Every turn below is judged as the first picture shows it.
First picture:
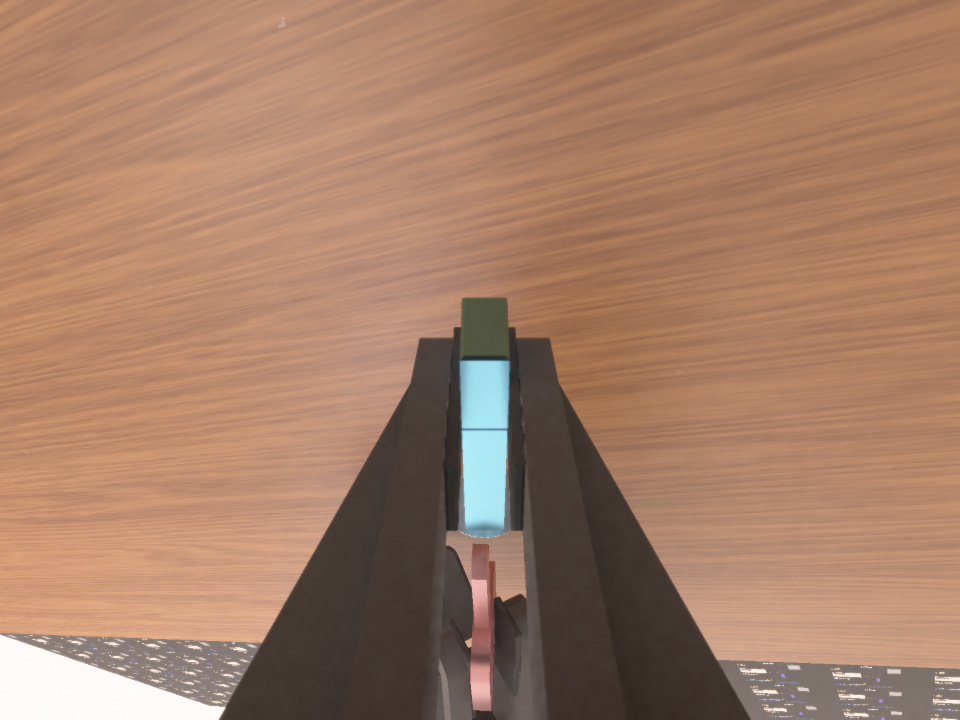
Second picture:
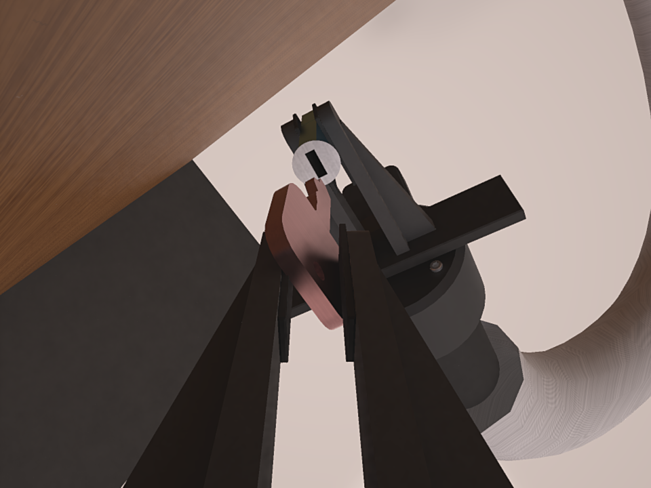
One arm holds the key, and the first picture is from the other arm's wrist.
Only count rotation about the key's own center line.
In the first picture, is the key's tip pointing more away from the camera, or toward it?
toward

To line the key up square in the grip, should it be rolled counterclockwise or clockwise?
counterclockwise

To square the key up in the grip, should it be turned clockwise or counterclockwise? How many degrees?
31° counterclockwise
